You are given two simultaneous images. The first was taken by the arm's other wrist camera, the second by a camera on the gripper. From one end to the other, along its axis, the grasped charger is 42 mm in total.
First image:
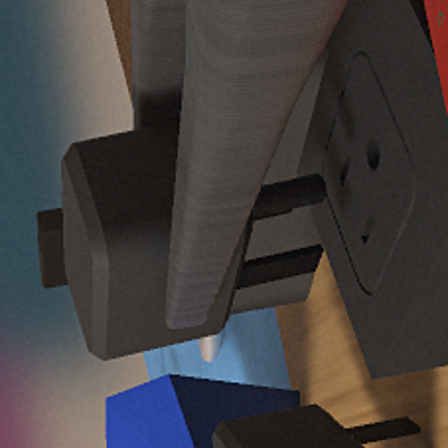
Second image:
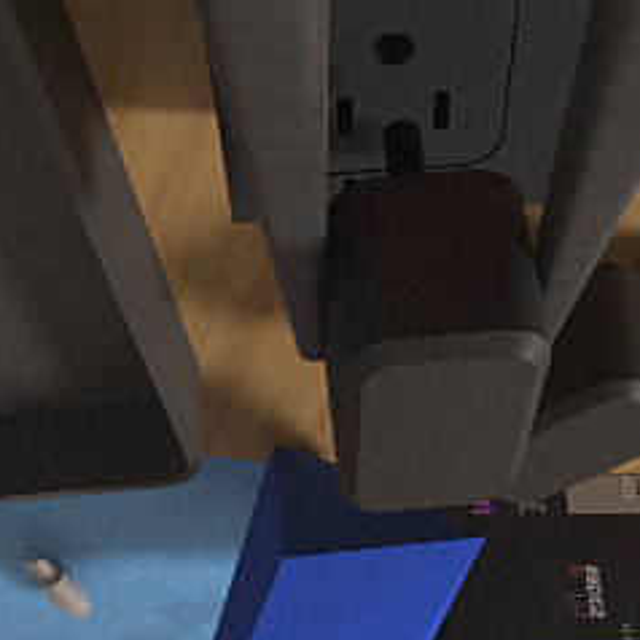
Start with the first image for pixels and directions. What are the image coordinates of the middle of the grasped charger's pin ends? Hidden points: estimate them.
[313, 209]
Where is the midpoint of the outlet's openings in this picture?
[363, 178]
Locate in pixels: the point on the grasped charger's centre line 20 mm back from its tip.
[201, 234]
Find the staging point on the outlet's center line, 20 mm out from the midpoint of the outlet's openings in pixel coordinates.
[246, 198]
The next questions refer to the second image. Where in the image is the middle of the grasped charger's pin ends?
[398, 162]
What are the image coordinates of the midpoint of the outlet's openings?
[393, 84]
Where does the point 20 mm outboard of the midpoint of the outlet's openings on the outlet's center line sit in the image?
[403, 212]
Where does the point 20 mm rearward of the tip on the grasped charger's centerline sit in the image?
[417, 290]
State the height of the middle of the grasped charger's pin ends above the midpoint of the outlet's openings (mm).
7
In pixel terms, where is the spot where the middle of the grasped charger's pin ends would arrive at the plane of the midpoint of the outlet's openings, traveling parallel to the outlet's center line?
[394, 117]
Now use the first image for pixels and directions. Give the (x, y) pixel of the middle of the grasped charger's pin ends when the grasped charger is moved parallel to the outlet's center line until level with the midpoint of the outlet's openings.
[356, 201]
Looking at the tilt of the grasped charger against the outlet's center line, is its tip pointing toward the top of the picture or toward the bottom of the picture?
up
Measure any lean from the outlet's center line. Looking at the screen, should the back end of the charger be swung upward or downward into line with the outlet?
upward
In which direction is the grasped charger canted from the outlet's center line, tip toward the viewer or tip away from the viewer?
away
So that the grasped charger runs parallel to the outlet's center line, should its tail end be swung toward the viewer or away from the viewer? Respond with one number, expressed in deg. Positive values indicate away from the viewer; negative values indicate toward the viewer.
+2
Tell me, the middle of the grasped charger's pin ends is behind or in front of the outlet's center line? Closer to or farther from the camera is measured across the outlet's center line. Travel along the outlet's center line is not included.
behind
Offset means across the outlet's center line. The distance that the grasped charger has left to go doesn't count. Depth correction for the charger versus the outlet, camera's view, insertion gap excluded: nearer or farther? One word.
nearer
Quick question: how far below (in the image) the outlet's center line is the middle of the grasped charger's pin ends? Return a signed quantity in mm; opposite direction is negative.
+4
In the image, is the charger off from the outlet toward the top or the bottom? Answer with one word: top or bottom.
bottom
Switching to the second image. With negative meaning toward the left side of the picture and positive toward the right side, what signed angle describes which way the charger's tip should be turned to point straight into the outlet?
+3°
